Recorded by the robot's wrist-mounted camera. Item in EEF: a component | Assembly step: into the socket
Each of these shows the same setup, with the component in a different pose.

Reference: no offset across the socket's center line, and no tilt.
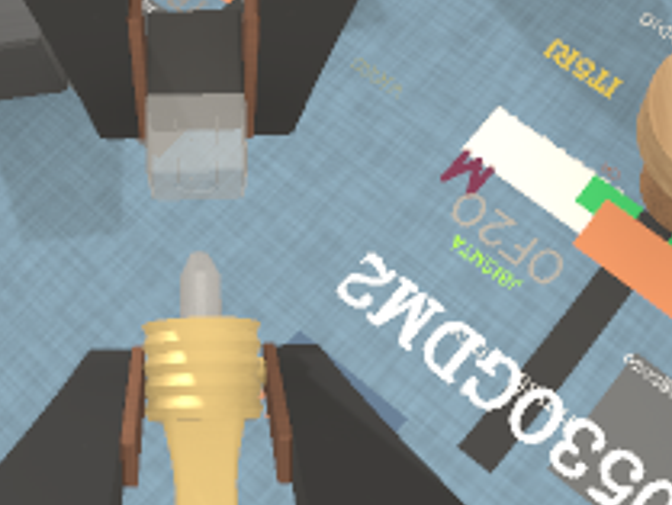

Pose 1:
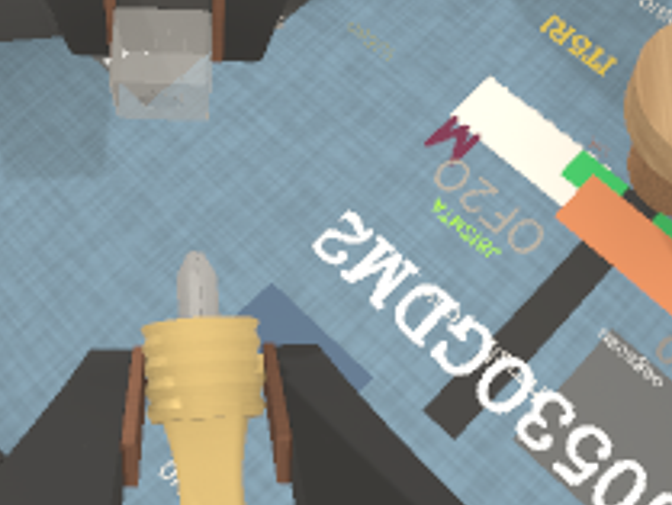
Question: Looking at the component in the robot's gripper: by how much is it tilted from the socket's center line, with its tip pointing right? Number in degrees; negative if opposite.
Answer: -6
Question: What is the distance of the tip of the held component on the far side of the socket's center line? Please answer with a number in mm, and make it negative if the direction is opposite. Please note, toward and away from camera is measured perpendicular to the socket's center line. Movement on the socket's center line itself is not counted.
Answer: 3.4
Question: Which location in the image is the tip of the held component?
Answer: [194, 253]
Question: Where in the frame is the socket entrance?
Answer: [160, 102]
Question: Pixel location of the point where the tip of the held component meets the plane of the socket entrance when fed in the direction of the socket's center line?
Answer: [201, 111]
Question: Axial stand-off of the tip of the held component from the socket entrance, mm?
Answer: 23.4 mm
